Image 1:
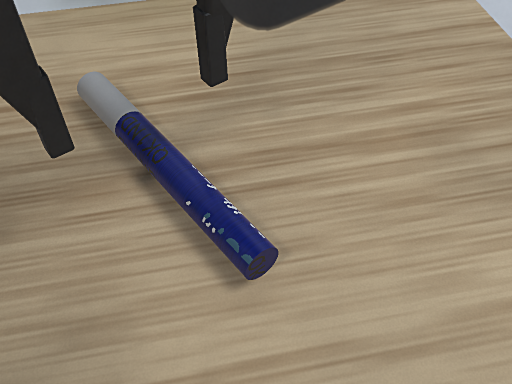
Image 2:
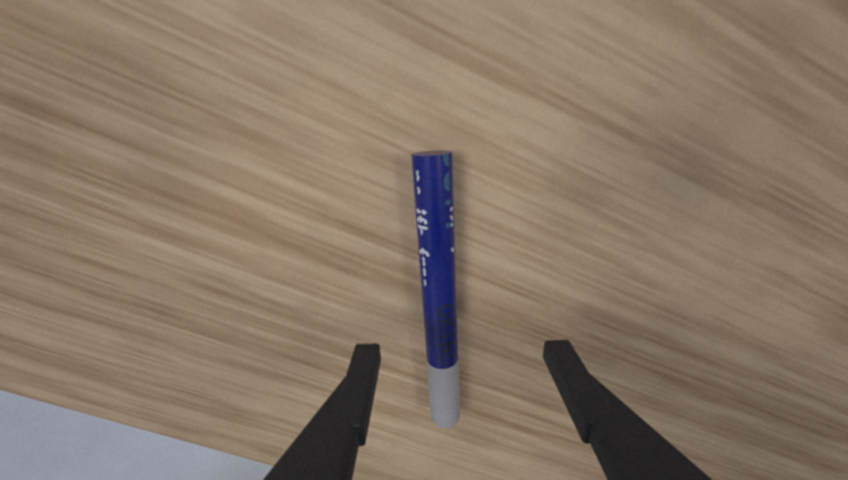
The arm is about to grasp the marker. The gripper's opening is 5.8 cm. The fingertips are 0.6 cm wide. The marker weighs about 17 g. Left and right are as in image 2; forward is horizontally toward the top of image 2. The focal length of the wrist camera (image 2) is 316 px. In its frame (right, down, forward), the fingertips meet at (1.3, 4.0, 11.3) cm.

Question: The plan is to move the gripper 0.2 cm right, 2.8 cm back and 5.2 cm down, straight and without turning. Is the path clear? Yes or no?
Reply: No
